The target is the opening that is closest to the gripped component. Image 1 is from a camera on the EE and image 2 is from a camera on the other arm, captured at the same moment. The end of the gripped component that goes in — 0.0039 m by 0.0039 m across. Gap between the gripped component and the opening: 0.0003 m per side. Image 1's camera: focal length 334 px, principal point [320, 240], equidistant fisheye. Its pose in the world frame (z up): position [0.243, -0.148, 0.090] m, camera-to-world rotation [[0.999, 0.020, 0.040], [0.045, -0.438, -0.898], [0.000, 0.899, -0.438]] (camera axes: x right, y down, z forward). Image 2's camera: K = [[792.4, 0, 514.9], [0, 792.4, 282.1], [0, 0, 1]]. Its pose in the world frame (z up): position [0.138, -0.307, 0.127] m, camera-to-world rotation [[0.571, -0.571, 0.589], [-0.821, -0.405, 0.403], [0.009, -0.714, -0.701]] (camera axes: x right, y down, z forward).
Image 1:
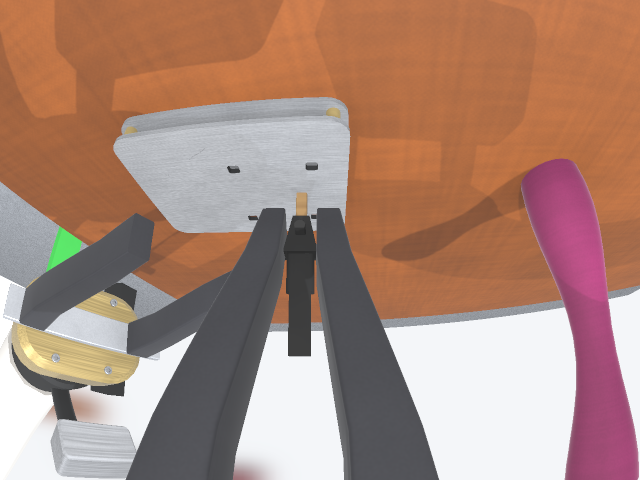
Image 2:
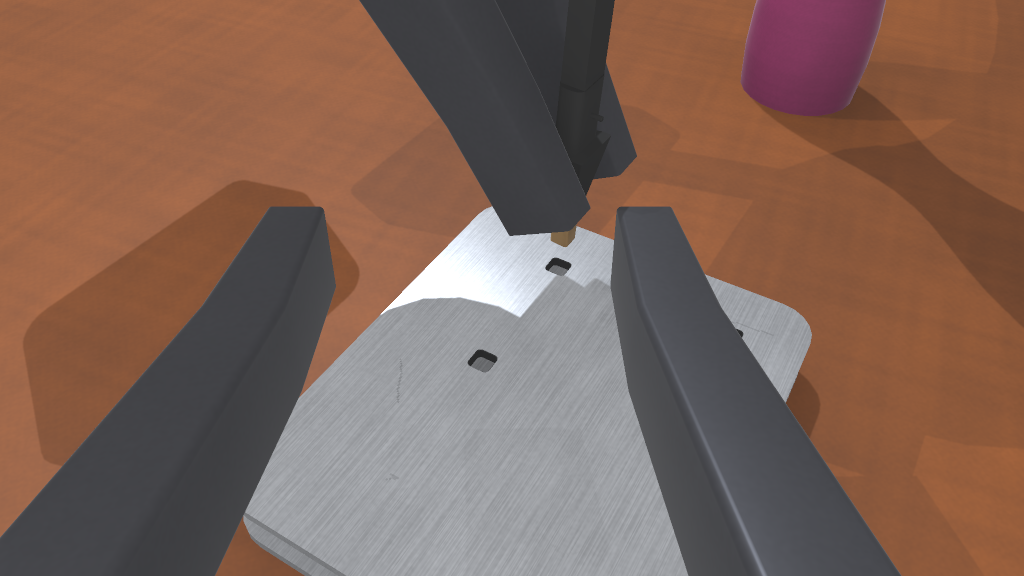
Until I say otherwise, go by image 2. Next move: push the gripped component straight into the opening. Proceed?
Not yet. Tilt the gripped component's back end 2 degrees left, pivoting on its tip. Move the gripped component 4.1 mm to the far side. Then push it straight in.

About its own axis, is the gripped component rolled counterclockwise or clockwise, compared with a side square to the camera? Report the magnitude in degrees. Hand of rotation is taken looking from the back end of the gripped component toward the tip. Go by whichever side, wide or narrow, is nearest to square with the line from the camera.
clockwise, 25 degrees

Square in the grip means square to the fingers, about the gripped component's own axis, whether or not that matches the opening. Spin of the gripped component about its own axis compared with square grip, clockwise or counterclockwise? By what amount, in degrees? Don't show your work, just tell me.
0 degrees
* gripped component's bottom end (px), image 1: [301, 195]
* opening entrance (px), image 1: [311, 166]
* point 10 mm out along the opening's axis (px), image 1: [311, 188]
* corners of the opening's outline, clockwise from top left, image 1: [305, 162], [317, 162], [317, 169], [306, 170]
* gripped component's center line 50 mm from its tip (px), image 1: [299, 336]
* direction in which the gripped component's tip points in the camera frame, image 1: [-0.01, -0.92, 0.40]
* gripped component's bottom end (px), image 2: [562, 239]
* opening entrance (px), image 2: [558, 266]
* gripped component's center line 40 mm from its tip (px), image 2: [585, 56]
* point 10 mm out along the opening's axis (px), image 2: [560, 230]
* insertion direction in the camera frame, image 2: [-0.01, 0.71, 0.70]
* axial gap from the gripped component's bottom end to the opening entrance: 11.3 mm
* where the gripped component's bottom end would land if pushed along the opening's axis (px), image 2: [559, 280]
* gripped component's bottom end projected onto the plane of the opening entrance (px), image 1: [302, 170]
